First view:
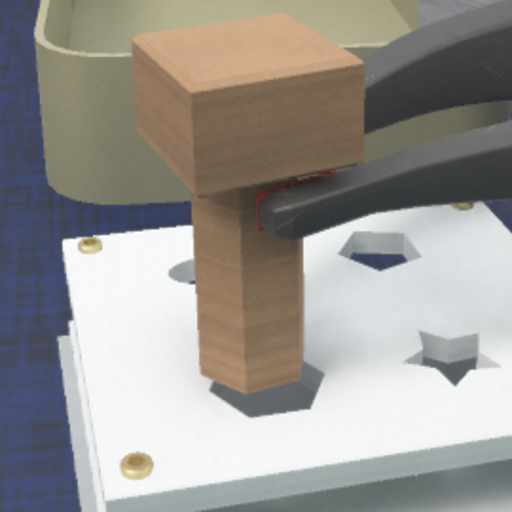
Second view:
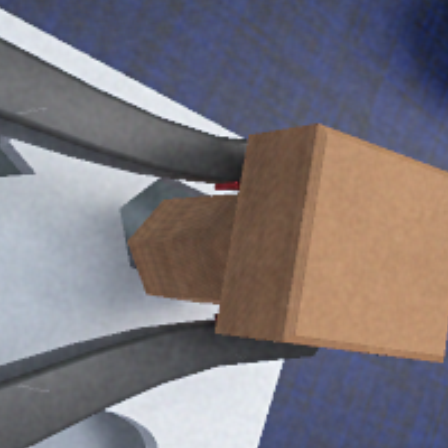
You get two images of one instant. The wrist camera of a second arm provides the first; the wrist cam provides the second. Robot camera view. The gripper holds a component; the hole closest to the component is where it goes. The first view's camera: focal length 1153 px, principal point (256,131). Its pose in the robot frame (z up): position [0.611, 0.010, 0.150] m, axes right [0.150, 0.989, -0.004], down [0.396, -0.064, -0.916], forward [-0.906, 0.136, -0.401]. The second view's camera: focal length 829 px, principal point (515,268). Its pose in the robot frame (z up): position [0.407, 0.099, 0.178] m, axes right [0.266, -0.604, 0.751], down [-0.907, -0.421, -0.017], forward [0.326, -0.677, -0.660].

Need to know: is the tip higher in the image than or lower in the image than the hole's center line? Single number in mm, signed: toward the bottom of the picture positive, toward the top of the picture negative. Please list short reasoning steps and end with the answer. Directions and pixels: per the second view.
Tip at (181,252), hole at (173,230)
Gap along the axis ≈ 2.2 mm
Pushed straight in, it lands at (175,252)
Its miss has a component of 21.9 px toward the bottom of the picture
Scale that way ≈ 5.43 px/mm
Offset = 21.9 / 5.43 = 4.0 mm
Final answer: 4.0
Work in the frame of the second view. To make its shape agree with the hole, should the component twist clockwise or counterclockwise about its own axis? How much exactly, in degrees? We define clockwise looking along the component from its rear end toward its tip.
Clockwise, 10 degrees
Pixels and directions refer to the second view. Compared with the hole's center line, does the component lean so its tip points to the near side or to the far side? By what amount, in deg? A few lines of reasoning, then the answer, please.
If it were straight, the component would be seen about 27° from end-on
It's seen about 27° from end-on
Its rear end leans 27 - 27 = 0°
Final answer: 0 degrees
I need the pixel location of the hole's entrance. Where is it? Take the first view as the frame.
(267,382)
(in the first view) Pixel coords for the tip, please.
(253,360)
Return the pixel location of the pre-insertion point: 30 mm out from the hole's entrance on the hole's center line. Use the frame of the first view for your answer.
(267,229)
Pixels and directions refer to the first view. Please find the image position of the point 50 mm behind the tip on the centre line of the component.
(244,93)
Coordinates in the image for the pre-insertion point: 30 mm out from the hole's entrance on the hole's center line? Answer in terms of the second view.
(263,221)
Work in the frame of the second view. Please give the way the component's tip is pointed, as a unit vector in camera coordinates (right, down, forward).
[-0.76, -0.01, 0.66]
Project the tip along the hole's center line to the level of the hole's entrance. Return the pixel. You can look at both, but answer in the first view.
(253,371)
